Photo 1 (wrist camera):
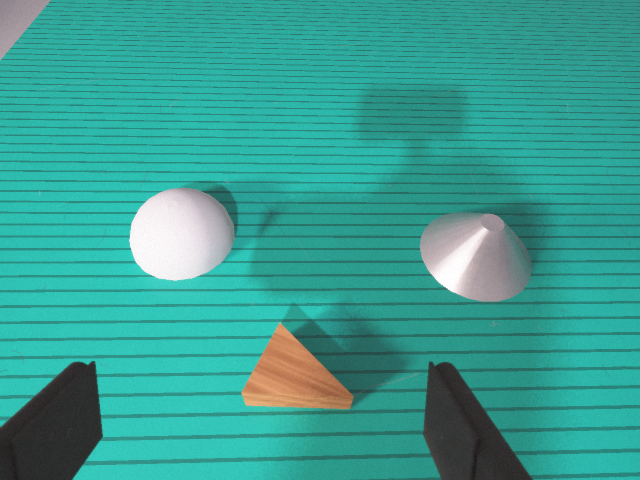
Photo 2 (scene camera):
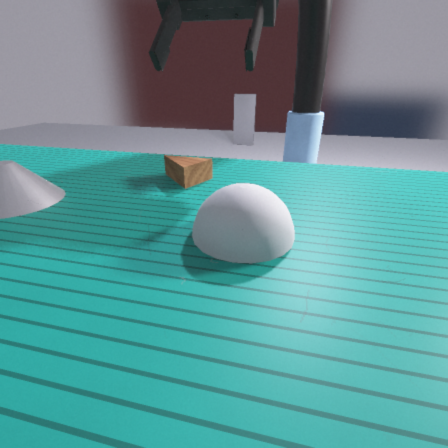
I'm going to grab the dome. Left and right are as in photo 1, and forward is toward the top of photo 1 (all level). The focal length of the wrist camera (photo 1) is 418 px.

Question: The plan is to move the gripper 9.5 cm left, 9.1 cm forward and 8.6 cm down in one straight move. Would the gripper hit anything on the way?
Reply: No.
